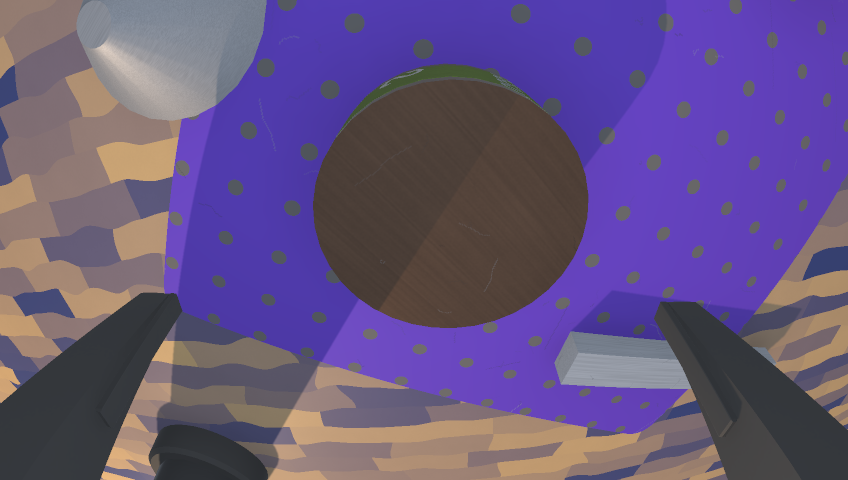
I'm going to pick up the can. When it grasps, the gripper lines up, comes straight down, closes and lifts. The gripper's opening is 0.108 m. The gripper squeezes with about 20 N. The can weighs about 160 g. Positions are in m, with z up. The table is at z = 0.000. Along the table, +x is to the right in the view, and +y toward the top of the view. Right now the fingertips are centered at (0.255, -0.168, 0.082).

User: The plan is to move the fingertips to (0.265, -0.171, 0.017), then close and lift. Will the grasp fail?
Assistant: No

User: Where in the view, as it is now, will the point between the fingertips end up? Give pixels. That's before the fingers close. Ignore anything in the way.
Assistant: (449, 196)

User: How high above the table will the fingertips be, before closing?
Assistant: 0.017 m
